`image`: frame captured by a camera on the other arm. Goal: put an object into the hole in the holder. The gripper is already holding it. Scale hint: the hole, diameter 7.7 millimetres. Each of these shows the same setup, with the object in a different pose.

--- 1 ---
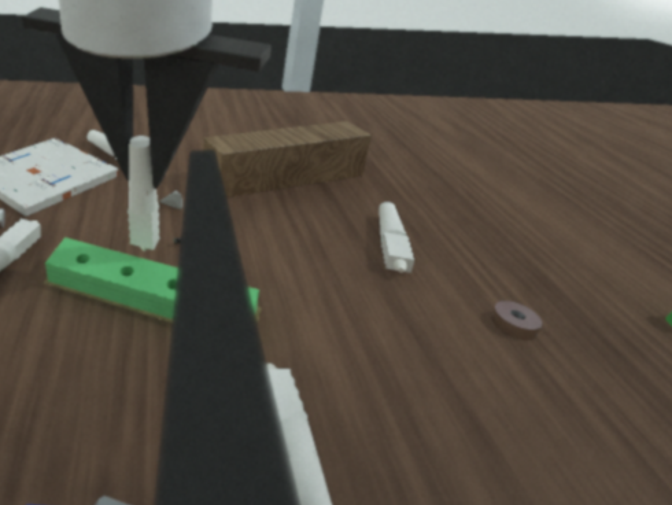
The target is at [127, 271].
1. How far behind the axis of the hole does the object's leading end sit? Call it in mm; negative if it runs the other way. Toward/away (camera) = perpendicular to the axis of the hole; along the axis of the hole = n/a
15
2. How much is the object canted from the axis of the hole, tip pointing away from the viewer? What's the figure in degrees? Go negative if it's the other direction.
2

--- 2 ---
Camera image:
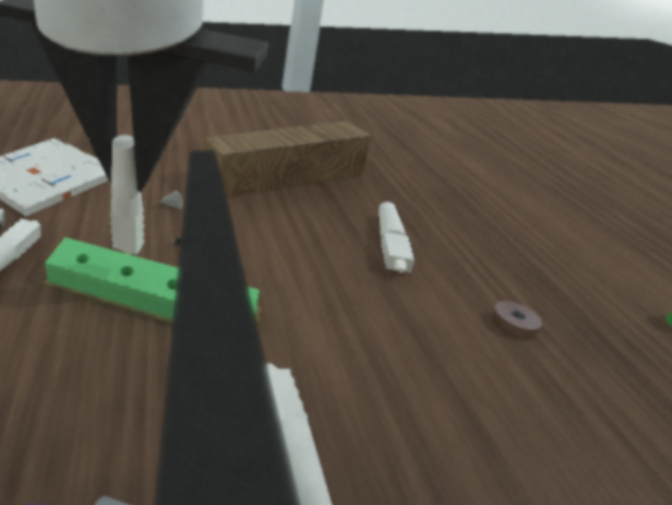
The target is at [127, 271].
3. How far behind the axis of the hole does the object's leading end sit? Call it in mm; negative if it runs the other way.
2
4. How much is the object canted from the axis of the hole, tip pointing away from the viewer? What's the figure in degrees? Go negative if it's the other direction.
5

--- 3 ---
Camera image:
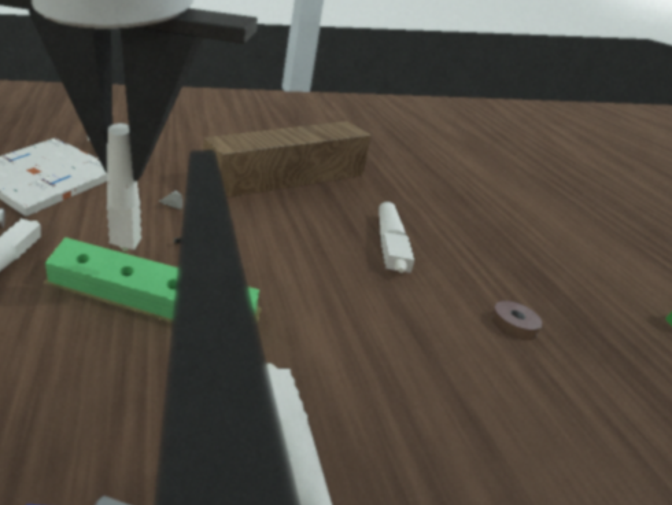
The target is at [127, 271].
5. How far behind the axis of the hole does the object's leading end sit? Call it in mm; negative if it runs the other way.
0
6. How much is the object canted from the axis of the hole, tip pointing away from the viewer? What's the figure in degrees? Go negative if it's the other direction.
0

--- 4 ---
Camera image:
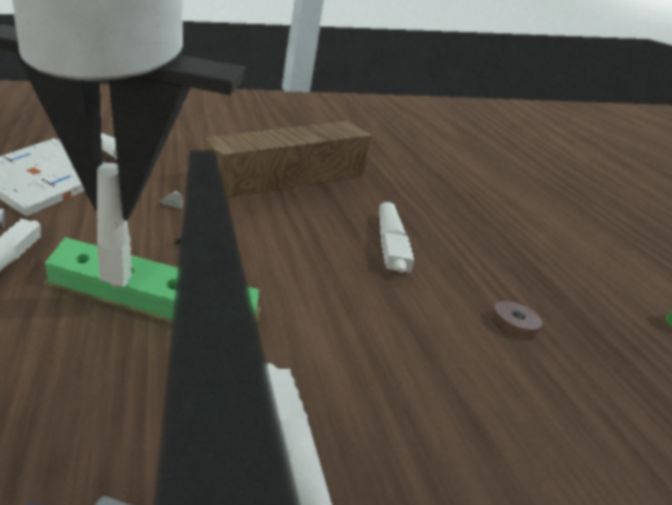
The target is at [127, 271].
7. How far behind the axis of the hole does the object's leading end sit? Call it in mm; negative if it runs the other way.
-9
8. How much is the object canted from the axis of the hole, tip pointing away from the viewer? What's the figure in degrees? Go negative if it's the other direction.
0

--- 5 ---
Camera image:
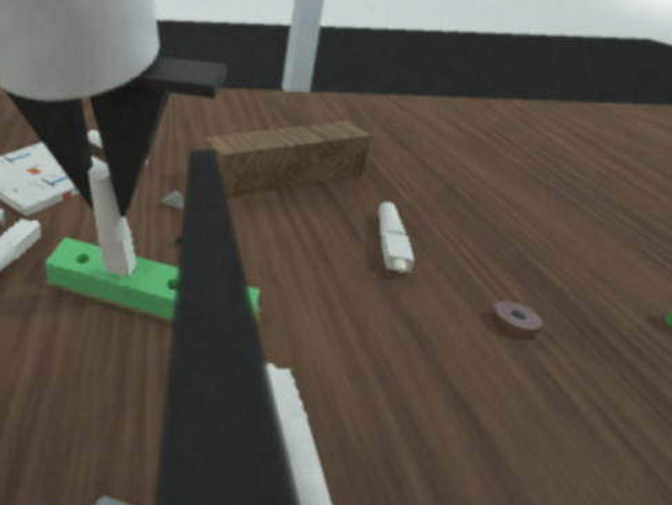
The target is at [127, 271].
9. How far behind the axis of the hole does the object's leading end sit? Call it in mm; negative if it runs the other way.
-3
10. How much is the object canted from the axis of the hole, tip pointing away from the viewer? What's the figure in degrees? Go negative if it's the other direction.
6
